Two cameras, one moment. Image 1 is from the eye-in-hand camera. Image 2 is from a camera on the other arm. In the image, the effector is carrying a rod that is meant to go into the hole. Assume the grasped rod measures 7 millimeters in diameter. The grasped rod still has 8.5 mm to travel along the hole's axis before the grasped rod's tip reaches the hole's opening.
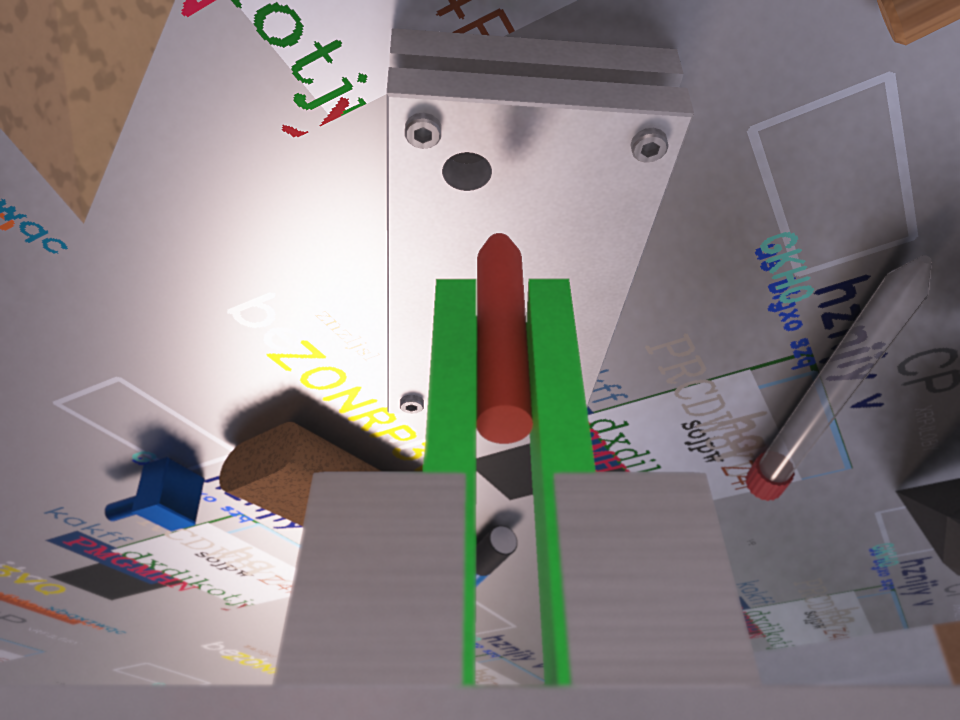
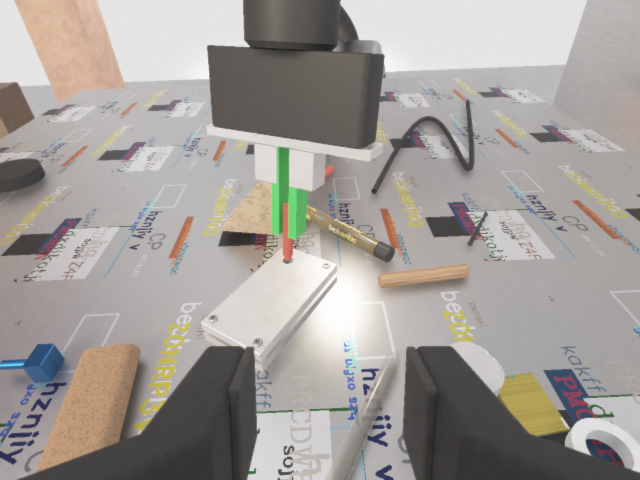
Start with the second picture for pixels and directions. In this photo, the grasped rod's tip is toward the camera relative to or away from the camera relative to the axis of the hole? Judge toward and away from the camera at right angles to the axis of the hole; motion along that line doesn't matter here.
Toward
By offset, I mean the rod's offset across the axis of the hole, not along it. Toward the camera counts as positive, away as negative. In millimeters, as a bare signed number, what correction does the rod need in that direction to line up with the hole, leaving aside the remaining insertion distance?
-9
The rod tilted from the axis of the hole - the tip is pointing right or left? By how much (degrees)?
Left, 6 degrees
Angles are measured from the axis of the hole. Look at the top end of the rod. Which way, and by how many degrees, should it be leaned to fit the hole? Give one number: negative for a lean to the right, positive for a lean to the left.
+6°
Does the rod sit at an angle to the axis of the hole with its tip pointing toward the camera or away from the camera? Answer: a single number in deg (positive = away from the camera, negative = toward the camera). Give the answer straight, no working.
-10
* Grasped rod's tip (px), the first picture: (499, 243)
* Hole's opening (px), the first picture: (467, 172)
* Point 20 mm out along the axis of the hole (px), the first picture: (467, 265)
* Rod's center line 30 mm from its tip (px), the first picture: (502, 372)
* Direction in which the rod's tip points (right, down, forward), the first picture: [0.00, -0.67, 0.74]
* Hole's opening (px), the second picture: (287, 260)
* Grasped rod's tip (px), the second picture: (287, 259)
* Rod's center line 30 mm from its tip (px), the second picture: (288, 218)
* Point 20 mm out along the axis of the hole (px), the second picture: (285, 237)
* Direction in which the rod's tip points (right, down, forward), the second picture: [-0.05, 0.90, 0.43]
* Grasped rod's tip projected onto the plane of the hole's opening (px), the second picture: (288, 268)
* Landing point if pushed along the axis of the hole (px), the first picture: (497, 206)
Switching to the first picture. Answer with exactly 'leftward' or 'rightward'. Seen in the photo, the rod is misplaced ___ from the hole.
rightward
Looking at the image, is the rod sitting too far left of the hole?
No
